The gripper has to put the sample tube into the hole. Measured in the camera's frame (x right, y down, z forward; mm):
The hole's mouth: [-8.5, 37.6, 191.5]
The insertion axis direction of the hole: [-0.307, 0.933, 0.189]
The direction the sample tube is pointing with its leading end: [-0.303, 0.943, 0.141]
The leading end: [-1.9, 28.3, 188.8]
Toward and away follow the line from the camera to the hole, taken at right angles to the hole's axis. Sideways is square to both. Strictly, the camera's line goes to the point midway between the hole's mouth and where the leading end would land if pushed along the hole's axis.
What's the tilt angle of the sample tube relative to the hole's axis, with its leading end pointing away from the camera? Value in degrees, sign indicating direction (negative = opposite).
-3
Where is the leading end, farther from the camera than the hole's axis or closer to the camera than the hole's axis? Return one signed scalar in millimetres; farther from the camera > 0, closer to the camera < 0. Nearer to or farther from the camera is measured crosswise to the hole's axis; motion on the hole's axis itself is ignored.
0
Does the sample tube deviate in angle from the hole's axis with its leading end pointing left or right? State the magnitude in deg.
1 deg right
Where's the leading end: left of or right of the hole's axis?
right
